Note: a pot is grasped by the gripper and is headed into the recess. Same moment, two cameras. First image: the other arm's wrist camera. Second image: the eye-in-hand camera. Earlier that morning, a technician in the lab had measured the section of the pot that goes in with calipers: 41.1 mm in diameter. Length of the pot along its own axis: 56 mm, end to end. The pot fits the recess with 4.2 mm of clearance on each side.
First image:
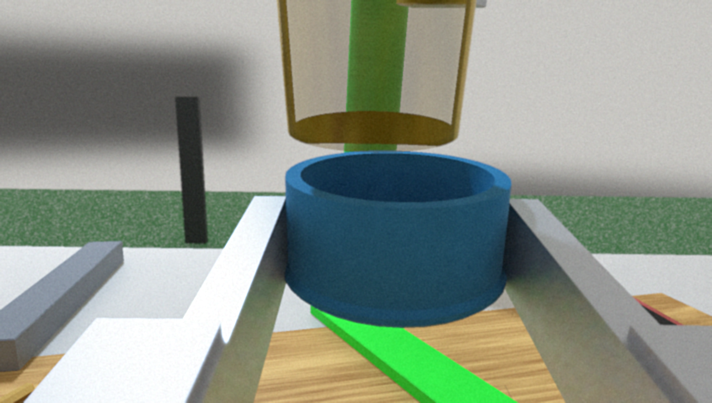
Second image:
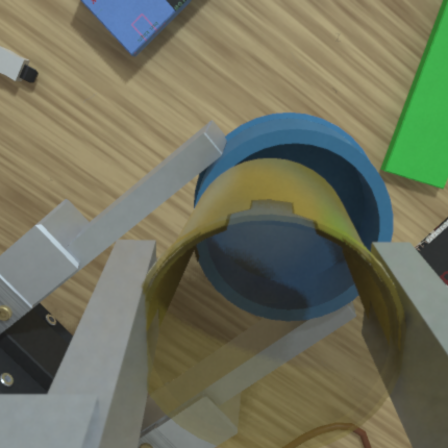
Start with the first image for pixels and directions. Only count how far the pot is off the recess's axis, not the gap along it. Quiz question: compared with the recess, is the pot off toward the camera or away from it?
Toward it
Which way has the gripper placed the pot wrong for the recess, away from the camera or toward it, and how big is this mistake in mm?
Toward the camera, 4.2 mm.
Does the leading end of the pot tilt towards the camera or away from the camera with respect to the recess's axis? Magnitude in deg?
away, 4°
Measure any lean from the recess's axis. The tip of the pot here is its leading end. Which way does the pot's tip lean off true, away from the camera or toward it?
Away
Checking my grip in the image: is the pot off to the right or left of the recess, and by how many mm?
Left, 6.2 mm
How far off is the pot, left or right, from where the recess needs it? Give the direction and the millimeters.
6.2 mm left
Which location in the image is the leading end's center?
(372, 129)
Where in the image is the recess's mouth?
(396, 173)
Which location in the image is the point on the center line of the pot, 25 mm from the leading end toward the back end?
(375, 20)
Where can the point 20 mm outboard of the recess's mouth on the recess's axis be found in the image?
(399, 94)
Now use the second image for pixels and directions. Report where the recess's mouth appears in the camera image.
(292, 230)
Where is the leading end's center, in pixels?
(269, 234)
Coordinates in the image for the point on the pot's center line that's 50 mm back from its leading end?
(266, 328)
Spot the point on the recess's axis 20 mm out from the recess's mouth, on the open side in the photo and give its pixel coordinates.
(298, 254)
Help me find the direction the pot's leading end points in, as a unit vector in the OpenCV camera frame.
[0.07, -0.37, 0.93]
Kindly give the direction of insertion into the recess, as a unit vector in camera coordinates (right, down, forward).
[0.02, -0.33, 0.94]
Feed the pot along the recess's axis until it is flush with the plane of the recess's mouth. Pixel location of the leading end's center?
(267, 222)
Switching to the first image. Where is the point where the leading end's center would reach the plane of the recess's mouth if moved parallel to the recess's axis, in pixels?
(371, 176)
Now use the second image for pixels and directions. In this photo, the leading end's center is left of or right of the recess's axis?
left
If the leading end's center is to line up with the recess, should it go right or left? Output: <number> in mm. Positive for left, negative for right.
-6.4
